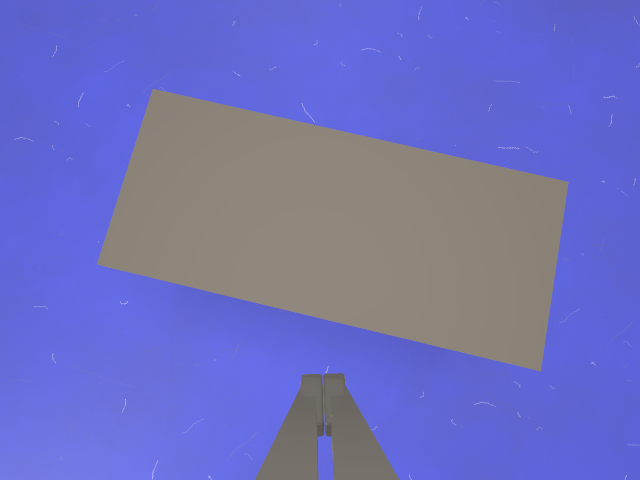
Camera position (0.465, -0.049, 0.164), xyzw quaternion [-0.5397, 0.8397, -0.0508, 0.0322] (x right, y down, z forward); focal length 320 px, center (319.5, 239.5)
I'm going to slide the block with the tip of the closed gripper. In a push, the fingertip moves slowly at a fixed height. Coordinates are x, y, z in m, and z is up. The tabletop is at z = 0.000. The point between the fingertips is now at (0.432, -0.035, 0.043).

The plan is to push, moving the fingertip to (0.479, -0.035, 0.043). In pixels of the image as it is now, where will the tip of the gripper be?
(271, 261)

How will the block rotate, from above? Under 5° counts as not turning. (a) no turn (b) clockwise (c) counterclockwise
b
